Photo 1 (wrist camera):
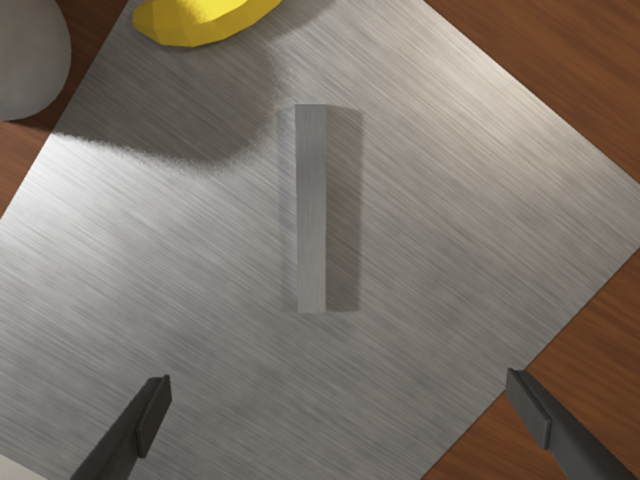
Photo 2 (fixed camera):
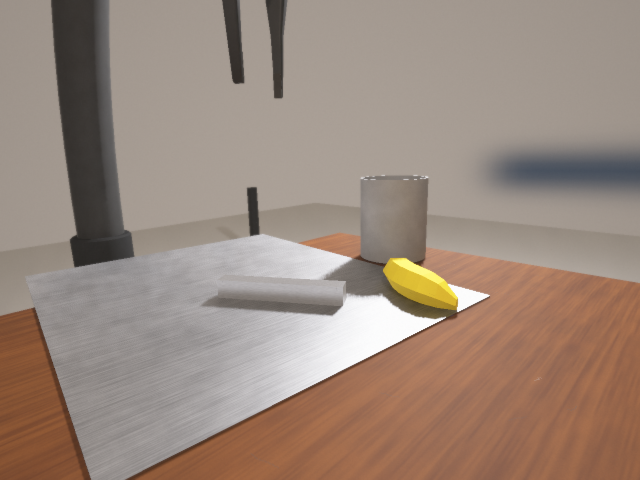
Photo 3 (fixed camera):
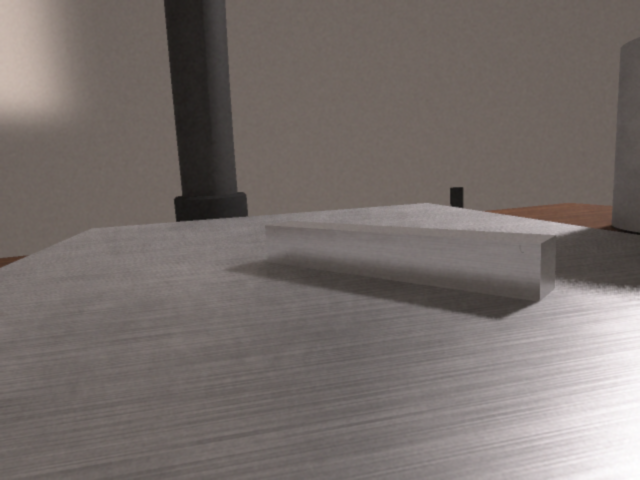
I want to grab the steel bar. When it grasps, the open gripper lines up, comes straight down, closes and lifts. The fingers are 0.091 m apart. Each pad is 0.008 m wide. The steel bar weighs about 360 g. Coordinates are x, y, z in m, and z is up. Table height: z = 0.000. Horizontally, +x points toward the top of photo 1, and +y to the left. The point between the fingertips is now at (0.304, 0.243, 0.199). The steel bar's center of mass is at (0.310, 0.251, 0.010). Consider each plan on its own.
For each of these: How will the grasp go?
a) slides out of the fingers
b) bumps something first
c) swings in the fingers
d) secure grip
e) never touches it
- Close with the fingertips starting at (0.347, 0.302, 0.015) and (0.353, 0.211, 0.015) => d
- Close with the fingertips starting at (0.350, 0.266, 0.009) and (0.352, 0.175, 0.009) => c
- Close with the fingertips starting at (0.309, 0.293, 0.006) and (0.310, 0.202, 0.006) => d
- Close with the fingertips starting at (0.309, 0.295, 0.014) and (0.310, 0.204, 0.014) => d
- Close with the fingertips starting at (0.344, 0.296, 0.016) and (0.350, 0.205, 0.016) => d
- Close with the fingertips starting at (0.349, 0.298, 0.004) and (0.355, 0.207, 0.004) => d
